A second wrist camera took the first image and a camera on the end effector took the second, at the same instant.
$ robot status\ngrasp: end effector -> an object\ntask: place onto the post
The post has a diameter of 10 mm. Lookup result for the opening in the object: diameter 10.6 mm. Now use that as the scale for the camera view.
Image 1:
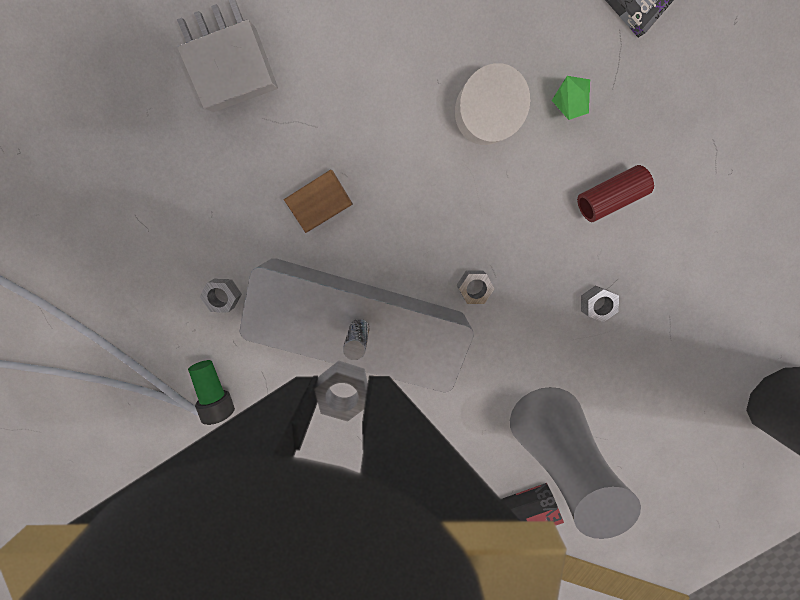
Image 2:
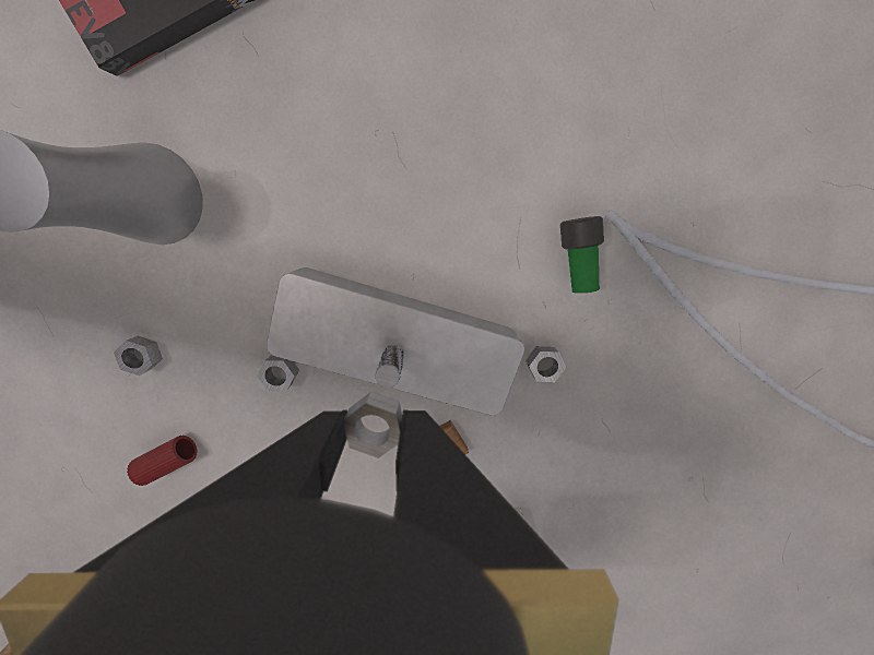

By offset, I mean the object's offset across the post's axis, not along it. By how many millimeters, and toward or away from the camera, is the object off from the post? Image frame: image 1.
1 mm toward the camera.
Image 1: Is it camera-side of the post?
Yes.
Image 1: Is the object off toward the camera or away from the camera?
toward the camera
